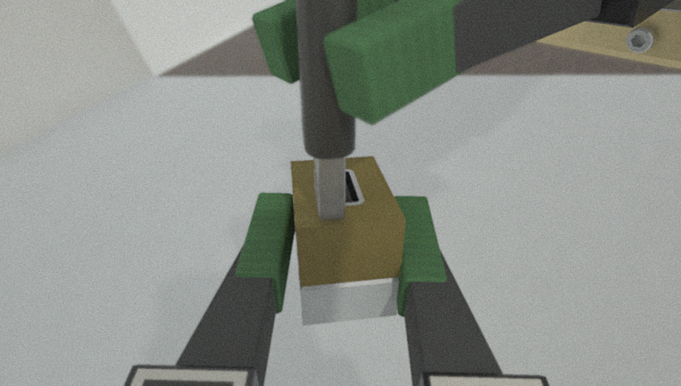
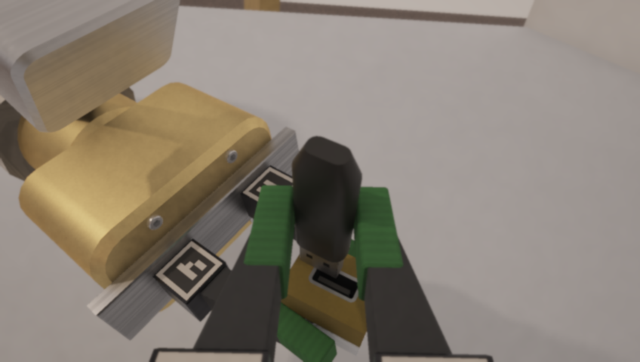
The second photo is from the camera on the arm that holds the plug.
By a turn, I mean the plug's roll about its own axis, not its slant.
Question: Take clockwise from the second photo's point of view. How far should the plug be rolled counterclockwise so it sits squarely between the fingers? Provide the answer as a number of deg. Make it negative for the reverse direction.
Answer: 27
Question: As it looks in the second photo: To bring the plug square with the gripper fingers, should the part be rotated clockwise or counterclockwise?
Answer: Counterclockwise
